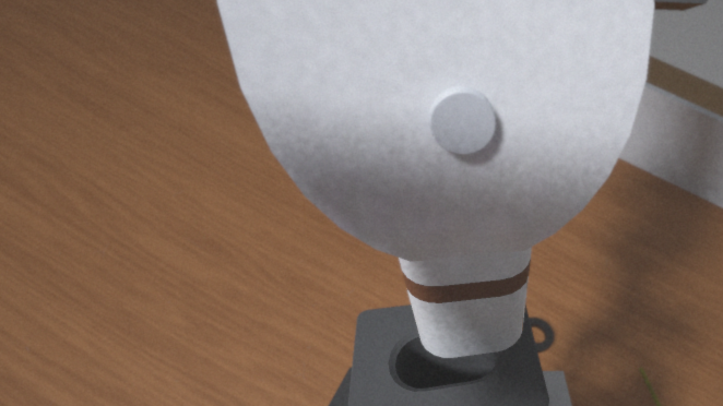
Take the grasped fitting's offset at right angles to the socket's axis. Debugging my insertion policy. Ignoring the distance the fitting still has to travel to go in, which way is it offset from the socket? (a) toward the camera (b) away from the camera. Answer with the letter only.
b

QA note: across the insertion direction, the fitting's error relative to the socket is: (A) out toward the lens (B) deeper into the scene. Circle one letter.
B

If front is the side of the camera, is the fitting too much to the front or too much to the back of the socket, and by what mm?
Too much to the back, 1.8 mm.

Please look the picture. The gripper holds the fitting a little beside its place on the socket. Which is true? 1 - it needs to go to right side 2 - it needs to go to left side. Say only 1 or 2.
2

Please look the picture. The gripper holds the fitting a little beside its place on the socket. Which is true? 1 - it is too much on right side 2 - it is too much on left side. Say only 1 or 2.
1
